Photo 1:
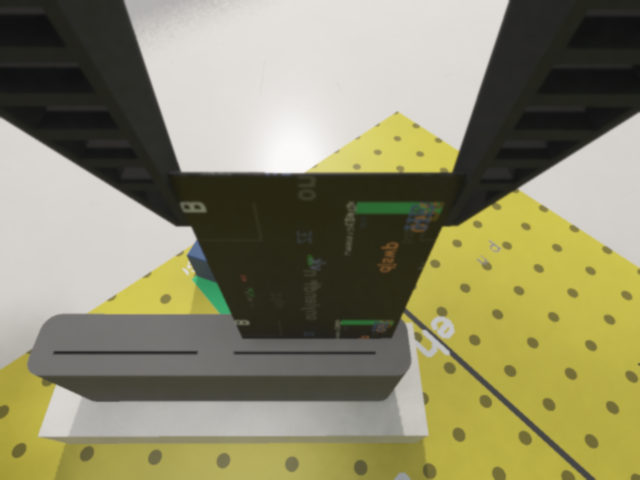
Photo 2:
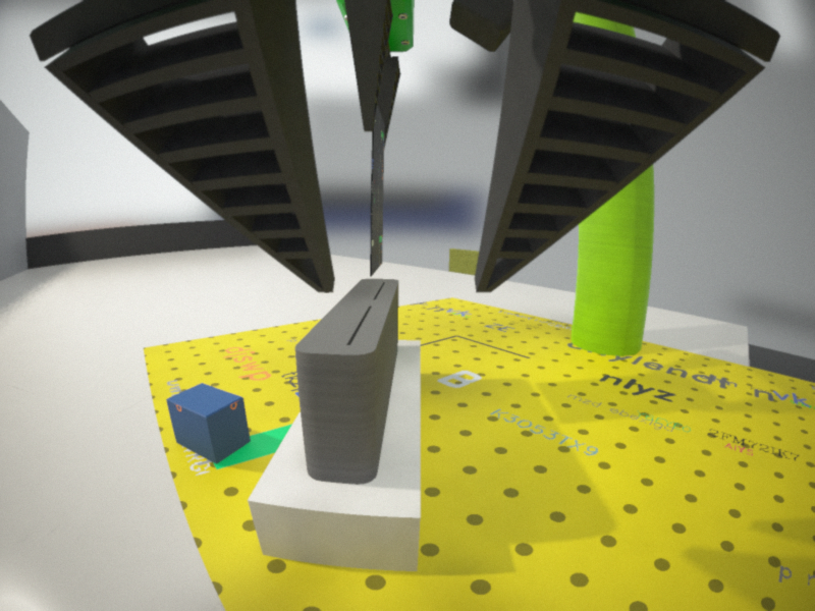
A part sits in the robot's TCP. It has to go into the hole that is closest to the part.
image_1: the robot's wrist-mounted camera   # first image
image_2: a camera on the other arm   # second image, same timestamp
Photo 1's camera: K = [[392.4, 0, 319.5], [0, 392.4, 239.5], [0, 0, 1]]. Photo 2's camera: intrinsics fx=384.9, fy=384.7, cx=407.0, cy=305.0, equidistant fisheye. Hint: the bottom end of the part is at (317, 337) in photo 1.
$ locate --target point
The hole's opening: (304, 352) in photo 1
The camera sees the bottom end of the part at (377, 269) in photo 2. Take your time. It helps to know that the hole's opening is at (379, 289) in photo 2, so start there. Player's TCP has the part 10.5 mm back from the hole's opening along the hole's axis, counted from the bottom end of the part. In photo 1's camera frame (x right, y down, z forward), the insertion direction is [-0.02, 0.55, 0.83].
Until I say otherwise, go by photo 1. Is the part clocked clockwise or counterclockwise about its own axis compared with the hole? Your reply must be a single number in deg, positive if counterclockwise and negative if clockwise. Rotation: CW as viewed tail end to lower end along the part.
0

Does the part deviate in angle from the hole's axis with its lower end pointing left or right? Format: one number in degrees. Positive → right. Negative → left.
1

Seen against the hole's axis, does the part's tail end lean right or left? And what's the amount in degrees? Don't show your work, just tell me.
1° left

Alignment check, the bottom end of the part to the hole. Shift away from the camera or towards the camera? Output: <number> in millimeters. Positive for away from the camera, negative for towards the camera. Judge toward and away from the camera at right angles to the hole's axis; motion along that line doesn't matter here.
-2.1

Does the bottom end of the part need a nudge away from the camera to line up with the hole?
no
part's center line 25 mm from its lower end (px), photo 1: (317, 309)
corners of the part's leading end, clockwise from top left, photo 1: (246, 336), (387, 336), (387, 338), (246, 339)
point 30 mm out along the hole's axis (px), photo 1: (303, 323)
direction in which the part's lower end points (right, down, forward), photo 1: [-0.01, 0.55, 0.83]
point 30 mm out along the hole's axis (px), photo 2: (380, 233)
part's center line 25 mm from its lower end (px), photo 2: (377, 223)
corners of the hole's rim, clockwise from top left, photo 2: (383, 282), (385, 282), (375, 299), (373, 299)
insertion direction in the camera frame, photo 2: [-0.02, 0.98, 0.21]
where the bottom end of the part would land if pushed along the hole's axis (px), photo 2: (376, 288)
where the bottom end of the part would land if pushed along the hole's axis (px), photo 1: (316, 347)
